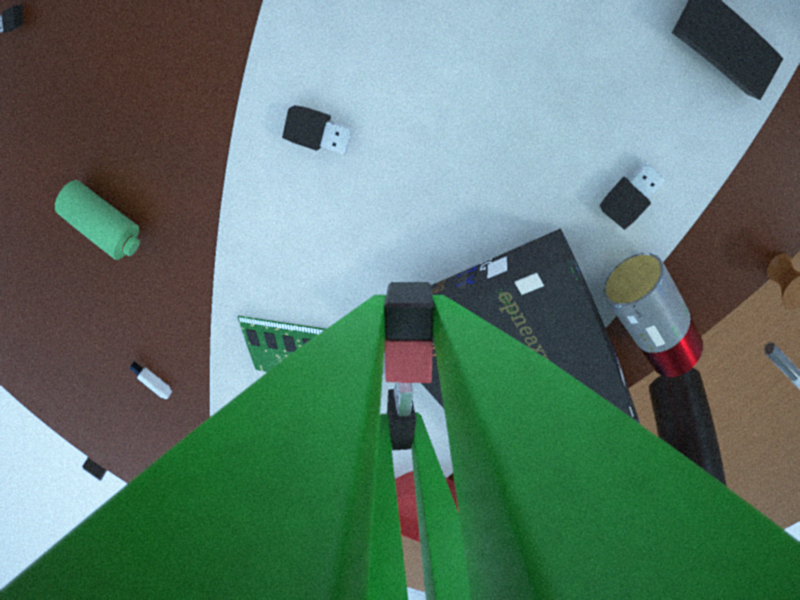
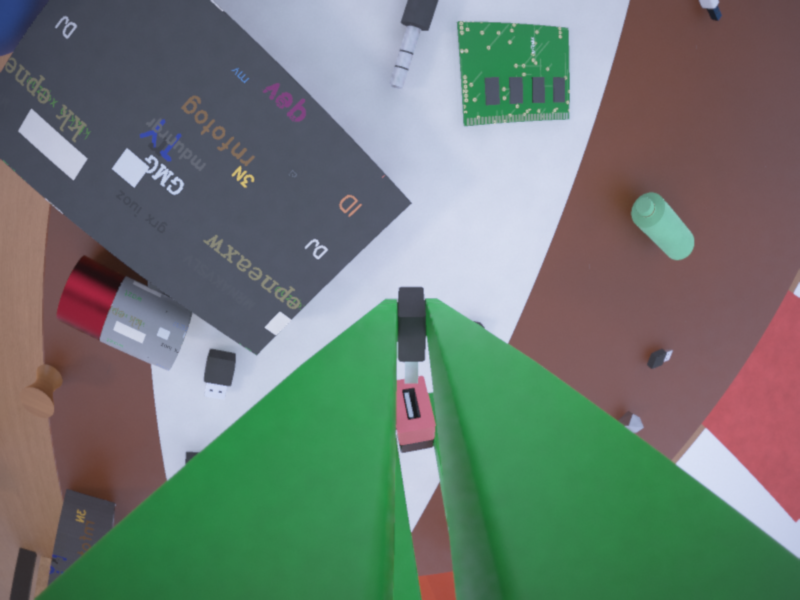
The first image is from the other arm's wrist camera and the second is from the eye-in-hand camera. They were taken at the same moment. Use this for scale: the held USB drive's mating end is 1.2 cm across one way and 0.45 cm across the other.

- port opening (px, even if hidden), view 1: [408, 365]
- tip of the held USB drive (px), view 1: [404, 379]
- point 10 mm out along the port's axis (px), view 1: [408, 392]
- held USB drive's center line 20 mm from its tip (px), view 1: [400, 417]
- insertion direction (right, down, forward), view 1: [0.00, -0.94, -0.34]
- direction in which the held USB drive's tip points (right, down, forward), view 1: [0.06, -0.83, -0.55]
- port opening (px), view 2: [411, 403]
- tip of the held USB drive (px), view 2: [411, 371]
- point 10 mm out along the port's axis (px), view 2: [410, 391]
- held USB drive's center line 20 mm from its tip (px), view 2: [411, 326]
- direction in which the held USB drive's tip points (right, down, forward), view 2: [0.01, 0.80, 0.60]
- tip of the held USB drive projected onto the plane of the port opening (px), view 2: [411, 384]
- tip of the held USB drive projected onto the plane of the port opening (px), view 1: [404, 354]
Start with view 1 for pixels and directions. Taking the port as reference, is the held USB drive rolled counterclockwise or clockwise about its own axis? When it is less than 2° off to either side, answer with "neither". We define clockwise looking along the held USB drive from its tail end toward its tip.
clockwise
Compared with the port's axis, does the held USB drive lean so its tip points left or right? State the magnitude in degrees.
4° right
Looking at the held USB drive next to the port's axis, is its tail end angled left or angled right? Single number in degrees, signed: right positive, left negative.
-4
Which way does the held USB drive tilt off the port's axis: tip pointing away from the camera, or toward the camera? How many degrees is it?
14° toward
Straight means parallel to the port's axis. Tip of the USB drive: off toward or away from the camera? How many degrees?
Toward, 14°
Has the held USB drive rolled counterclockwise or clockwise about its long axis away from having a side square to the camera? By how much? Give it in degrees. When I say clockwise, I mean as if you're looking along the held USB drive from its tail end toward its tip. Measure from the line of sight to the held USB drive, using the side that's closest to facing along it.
11° clockwise
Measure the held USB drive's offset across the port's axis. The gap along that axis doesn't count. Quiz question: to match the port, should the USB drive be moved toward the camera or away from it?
Toward it
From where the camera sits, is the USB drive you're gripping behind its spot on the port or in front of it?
Behind
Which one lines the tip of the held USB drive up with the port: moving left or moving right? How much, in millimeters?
1.4 mm right
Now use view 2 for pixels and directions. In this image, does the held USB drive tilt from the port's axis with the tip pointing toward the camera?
yes
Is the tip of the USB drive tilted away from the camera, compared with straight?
No
